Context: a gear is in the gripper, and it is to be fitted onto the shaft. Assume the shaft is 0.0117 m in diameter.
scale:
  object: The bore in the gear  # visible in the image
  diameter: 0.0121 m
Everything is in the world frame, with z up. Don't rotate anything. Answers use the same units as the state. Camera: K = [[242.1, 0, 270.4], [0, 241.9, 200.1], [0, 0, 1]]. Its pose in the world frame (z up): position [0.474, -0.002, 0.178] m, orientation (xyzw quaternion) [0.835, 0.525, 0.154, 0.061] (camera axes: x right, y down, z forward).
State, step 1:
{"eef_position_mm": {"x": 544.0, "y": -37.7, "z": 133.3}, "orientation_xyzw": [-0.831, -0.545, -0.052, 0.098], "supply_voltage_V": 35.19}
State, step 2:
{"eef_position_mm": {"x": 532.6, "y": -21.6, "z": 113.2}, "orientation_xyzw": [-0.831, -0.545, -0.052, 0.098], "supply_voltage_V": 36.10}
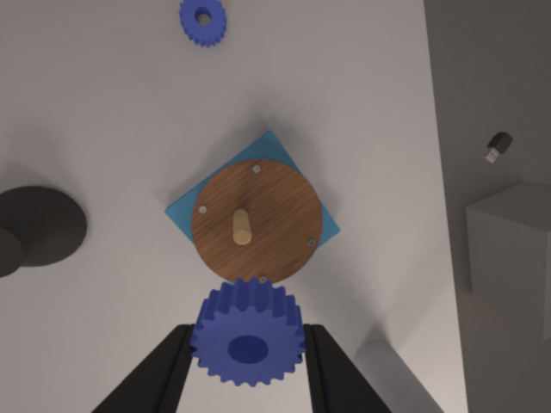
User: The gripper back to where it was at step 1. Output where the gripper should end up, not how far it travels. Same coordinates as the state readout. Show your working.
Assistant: Now at {"x": 532.6, "y": -21.6, "z": 113.2}
Move by {"x": 11.4, "y": -16.1, "z": 20.1}
x: 532.6 + 11.4 = 544.0
y: -21.6 - 16.1 = -37.7
z: 113.2 + 20.1 = 133.3
=> {"x": 544.0, "y": -37.7, "z": 133.3}
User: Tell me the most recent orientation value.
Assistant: [-0.831, -0.545, -0.052, 0.098]
